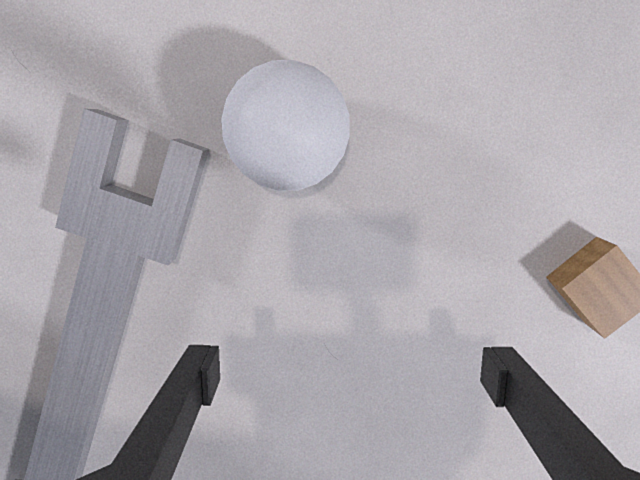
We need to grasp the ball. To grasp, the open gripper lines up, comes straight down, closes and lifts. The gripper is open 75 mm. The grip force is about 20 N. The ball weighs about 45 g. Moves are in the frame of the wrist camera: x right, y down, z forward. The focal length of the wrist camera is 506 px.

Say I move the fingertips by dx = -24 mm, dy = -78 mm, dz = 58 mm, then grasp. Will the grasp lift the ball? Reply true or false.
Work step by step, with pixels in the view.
Open fingertips: (187, 133) and (374, 134)
Their height above the table: 32 mm
Way in: clear.
The fingers overlap it by 20 mm from their tips.
Width at the pads: 49 mm
Once gripped, the pads press on it about 10° from head-on.
Weight: about 45 g
Center of mass: (286, 127), 3 mm horizontally from the middle of where it's gripped
The pads can hold that.
Answer: true

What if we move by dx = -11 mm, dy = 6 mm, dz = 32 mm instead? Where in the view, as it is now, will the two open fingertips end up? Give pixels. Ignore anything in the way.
(205, 357) and (419, 358)
